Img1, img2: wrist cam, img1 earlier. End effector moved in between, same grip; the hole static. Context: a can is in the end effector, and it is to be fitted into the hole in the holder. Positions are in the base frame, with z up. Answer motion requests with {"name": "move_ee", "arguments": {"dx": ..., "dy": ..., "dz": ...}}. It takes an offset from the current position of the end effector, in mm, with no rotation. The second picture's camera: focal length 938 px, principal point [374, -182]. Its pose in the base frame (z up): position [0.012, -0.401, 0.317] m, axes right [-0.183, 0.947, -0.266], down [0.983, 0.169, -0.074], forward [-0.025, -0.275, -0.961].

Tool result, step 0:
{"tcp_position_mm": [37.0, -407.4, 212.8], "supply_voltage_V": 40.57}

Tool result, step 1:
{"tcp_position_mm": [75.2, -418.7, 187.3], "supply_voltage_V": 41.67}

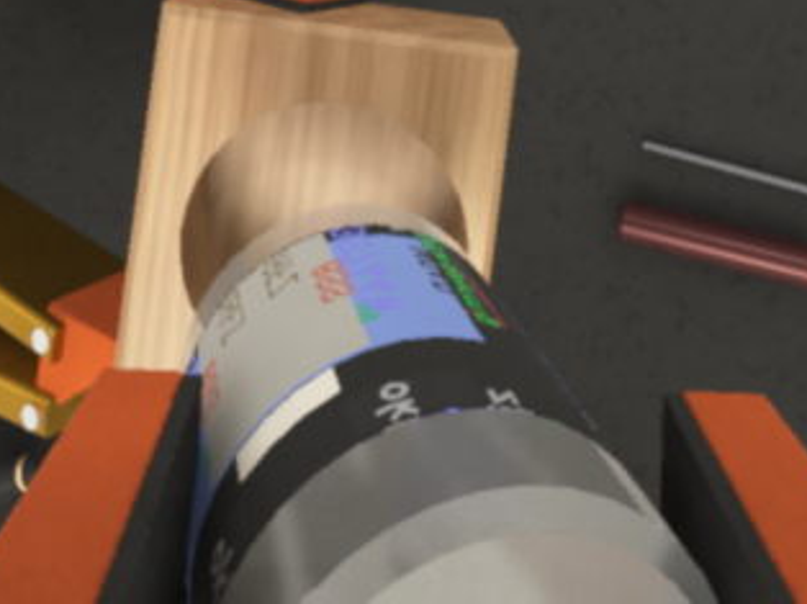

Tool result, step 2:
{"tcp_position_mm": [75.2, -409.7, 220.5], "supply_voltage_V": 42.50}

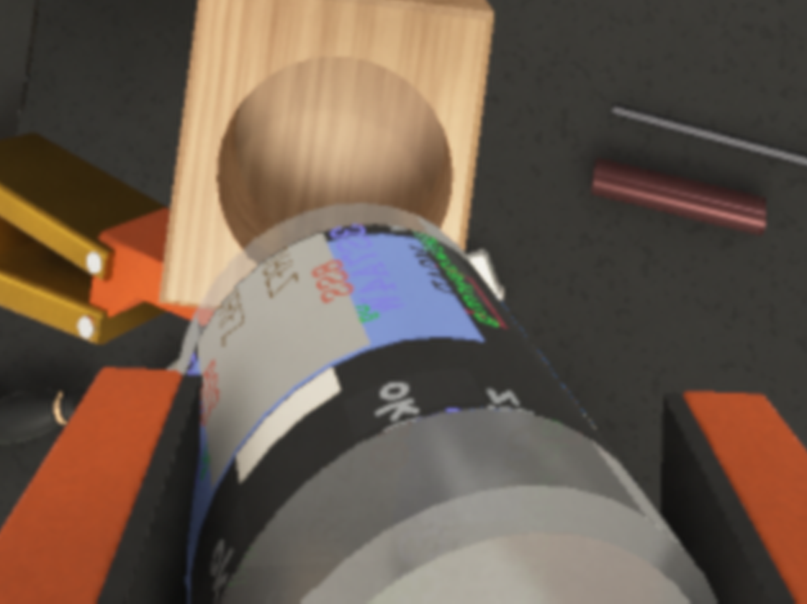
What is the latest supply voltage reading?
42.50 V
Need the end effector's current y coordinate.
-409.7
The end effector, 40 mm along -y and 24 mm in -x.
{"name": "move_ee", "arguments": {"dx": -24.0, "dy": -40.0, "dz": 0.0}}
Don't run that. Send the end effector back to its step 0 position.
{"name": "move_ee", "arguments": {"dx": -38.2, "dy": 2.3, "dz": -7.7}}
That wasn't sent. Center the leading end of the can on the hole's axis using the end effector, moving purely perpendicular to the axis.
{"name": "move_ee", "arguments": {"dx": 0.4, "dy": -4.1, "dz": 1.1}}
